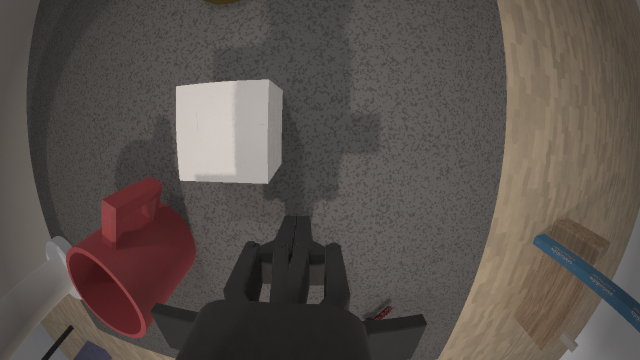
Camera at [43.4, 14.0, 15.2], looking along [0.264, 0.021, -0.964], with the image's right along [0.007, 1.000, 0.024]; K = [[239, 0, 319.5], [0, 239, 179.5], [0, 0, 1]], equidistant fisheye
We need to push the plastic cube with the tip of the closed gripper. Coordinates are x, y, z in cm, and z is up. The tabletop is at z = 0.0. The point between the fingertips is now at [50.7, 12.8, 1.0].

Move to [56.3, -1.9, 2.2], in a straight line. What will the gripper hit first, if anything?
The mug

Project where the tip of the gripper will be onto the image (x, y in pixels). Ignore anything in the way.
[139, 283]

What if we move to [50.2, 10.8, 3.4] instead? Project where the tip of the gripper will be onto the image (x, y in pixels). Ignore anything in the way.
[258, 239]

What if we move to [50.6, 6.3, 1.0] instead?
[206, 226]
